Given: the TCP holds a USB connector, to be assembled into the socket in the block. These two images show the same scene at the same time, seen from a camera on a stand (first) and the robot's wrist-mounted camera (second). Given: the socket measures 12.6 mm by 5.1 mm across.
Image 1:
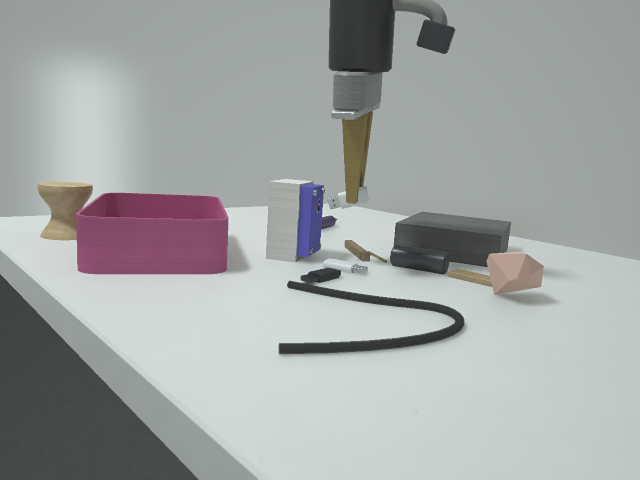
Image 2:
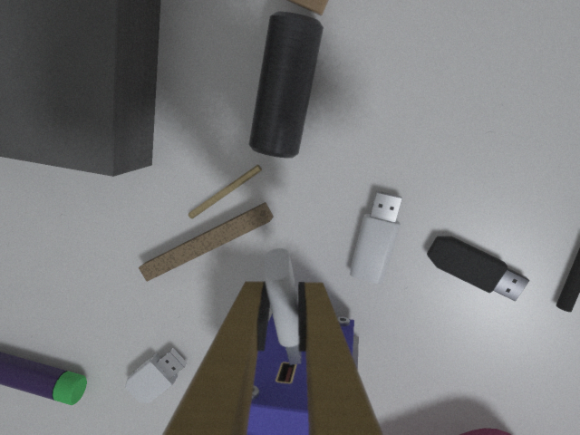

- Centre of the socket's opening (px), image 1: [318, 206]
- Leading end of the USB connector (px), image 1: [329, 203]
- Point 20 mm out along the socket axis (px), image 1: [337, 208]
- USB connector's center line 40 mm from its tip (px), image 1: [366, 194]
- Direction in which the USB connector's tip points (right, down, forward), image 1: [-0.95, 0.22, 0.21]
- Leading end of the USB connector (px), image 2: [295, 351]
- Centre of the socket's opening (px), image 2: [286, 372]
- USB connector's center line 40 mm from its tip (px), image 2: [278, 270]
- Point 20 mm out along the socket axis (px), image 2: [287, 326]
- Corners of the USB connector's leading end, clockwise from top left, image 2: [289, 340], [300, 339], [301, 363], [289, 365]
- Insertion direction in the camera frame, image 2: [-0.01, 0.97, 0.25]
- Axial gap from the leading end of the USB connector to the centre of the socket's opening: 12.1 mm
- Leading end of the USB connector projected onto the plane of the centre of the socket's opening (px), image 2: [294, 379]
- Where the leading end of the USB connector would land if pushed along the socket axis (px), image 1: [318, 202]
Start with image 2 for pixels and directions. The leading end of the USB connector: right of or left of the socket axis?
Right
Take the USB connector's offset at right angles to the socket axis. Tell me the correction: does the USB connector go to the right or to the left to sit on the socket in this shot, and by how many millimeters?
To the left, 3.3 millimeters
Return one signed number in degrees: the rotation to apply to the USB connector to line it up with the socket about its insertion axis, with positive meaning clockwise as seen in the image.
9
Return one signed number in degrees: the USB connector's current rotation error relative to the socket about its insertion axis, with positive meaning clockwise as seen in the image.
-9
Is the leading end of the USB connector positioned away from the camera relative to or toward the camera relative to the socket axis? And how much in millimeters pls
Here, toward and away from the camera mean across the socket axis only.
Toward, 4.7 mm
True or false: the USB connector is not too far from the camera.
True
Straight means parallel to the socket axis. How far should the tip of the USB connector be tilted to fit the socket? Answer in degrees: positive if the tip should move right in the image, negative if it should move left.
-9°
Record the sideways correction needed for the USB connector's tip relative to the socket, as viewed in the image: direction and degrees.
Left, 9°
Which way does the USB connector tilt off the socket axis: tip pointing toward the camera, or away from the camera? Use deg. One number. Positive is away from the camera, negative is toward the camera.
18
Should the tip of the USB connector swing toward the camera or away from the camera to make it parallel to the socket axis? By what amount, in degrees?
Toward, 18°
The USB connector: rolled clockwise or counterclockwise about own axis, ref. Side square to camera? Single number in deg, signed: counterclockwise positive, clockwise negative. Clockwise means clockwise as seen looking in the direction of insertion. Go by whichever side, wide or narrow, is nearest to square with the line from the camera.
-8
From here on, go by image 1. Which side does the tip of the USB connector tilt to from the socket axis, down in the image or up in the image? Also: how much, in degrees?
Down, 19°
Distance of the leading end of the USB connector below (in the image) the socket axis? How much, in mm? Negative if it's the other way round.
-3.6
